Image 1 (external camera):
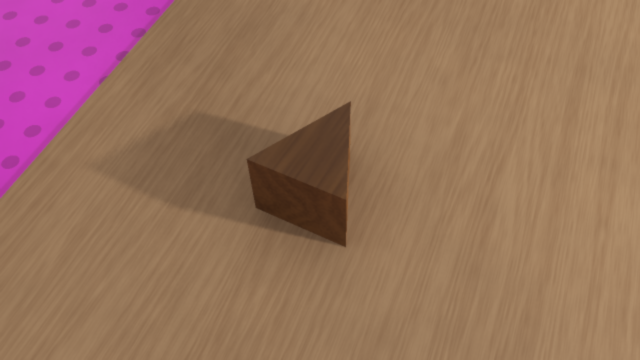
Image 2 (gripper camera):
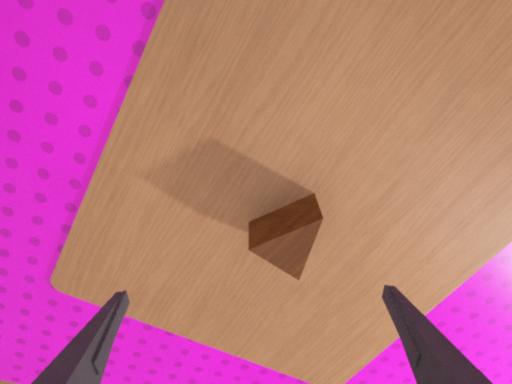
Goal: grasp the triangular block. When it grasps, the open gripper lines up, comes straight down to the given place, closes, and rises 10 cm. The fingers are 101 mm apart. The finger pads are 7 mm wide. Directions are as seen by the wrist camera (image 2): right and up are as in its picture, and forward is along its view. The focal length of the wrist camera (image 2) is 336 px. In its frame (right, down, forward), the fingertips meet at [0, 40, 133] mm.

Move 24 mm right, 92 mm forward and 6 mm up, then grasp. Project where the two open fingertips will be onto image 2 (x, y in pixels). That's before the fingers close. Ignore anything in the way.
[215, 244] and [366, 241]

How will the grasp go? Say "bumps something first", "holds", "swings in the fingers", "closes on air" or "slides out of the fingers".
holds

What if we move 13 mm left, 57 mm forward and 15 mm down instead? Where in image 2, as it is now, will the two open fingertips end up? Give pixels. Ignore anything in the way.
[142, 292] and [321, 288]

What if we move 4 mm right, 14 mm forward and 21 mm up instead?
[150, 237] and [379, 232]

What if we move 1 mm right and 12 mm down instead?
[130, 326] and [384, 320]

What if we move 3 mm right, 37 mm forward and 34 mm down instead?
[162, 340] and [361, 335]

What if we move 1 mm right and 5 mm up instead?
[130, 283] and [384, 278]

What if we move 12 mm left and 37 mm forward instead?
[133, 273] and [332, 269]
